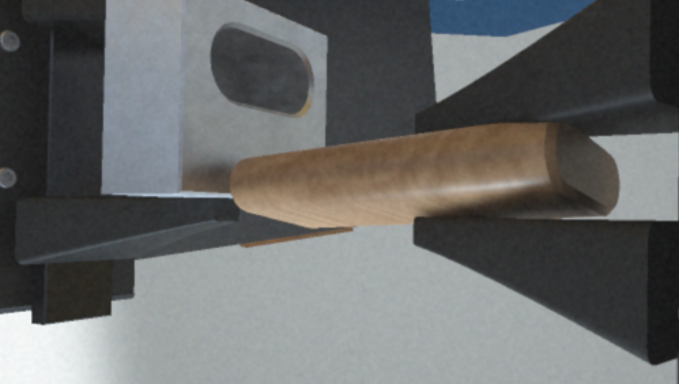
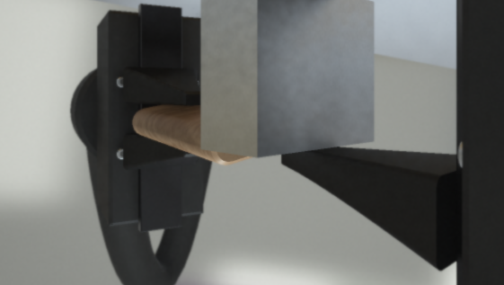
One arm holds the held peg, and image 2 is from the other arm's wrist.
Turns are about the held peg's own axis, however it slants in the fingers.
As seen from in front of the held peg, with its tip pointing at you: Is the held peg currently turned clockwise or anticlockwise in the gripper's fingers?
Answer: Anticlockwise
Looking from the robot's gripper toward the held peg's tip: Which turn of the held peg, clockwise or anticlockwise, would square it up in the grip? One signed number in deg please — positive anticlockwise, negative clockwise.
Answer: 11
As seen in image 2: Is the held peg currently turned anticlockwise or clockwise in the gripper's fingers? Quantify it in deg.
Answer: 11 degrees anticlockwise
